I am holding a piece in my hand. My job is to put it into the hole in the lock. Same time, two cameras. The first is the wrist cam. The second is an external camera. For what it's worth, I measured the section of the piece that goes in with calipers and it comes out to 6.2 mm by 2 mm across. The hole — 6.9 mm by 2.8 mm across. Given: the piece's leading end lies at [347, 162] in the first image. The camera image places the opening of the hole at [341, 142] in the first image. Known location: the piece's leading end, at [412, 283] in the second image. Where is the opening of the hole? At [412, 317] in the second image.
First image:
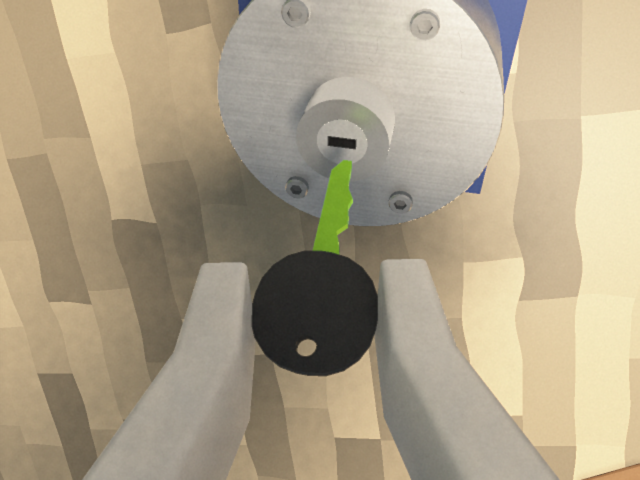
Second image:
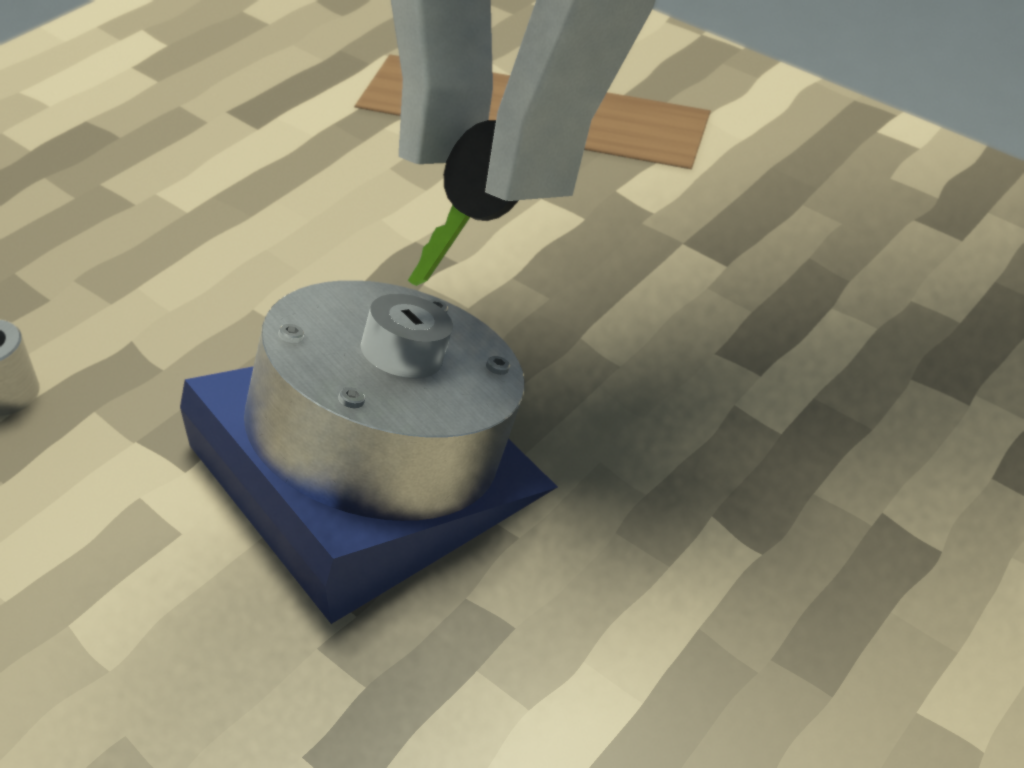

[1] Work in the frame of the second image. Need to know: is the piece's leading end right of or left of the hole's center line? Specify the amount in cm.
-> 0.24 cm left

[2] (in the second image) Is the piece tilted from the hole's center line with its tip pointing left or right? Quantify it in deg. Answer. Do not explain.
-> 18° left

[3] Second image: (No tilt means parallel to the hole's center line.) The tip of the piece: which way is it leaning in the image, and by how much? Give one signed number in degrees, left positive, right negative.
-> 18°

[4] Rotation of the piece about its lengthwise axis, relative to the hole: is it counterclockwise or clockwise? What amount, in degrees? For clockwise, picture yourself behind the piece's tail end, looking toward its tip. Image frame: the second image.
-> 1° counterclockwise

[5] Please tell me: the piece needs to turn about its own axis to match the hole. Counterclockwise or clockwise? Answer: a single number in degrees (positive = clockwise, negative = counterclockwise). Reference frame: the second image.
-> 1

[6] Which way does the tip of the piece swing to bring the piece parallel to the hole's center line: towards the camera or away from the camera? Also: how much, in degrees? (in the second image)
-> 17° away

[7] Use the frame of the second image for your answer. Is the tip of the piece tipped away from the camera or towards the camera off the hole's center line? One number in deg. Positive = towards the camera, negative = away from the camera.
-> 17

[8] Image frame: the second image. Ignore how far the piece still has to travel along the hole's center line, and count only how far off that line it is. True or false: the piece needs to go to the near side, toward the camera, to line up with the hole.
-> True

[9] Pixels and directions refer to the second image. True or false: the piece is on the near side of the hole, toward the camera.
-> False
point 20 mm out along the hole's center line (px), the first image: [324, 191]
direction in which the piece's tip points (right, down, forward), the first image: [0.21, -0.89, 0.41]
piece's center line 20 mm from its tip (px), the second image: [454, 219]
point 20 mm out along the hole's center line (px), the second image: [430, 251]
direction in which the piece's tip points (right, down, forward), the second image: [-0.56, 0.80, 0.22]
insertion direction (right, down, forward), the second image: [-0.28, 0.80, 0.53]
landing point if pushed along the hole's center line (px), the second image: [404, 311]
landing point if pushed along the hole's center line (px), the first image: [354, 142]
